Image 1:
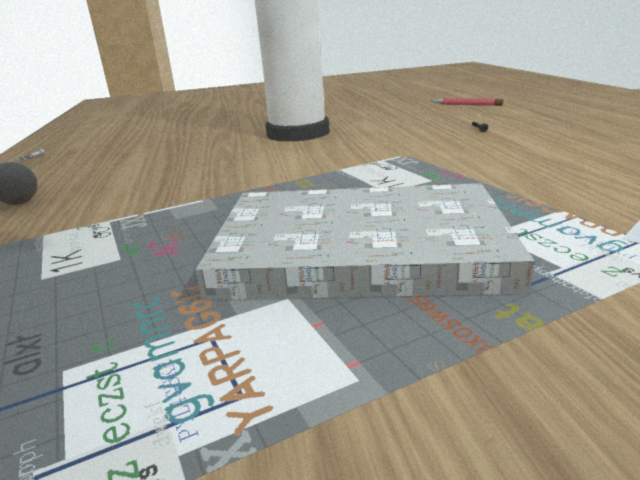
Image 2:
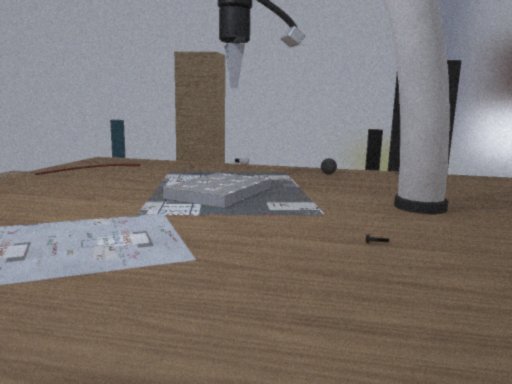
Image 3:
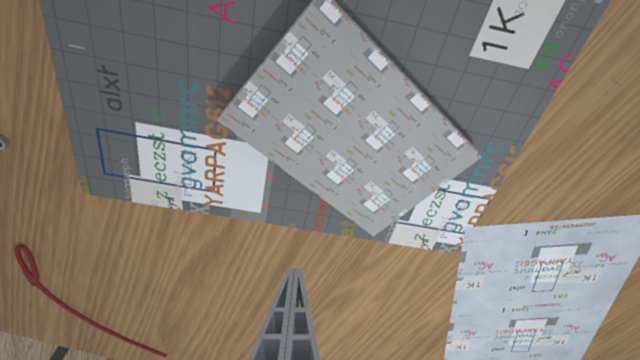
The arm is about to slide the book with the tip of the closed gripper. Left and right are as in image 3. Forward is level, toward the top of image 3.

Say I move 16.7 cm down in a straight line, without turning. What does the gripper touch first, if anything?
Nothing
